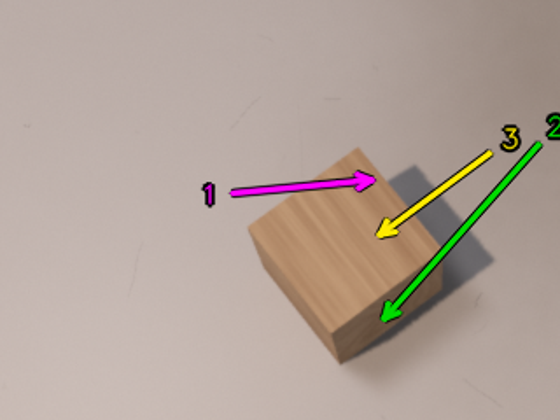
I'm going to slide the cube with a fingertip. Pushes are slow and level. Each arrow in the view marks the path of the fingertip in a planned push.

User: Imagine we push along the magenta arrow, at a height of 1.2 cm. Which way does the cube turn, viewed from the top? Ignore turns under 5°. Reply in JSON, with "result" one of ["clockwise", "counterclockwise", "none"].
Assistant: {"result": "clockwise"}
